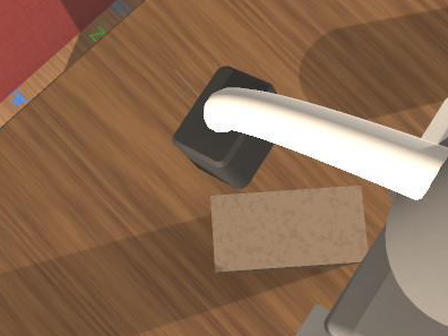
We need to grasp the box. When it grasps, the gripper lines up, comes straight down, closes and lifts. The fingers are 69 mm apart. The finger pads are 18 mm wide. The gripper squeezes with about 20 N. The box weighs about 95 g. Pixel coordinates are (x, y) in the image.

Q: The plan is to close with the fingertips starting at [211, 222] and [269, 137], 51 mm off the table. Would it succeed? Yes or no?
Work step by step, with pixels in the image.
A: Way in: a finger hits the box at [218, 222].
Answer: No
